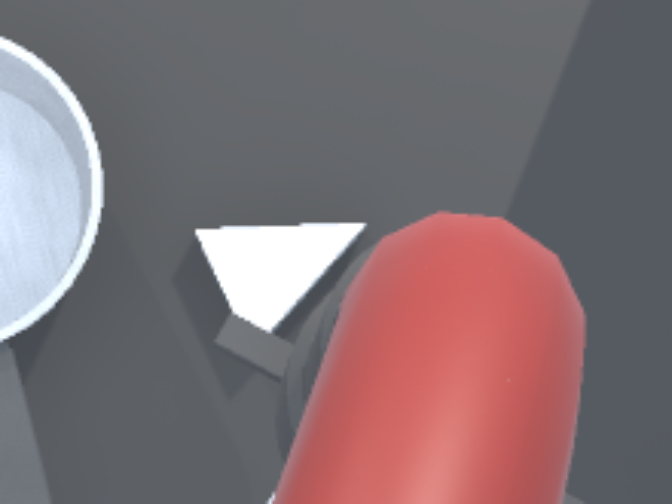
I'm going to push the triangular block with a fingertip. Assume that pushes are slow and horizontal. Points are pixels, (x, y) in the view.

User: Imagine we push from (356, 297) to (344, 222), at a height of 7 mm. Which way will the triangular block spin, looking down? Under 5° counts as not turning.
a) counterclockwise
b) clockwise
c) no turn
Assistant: a
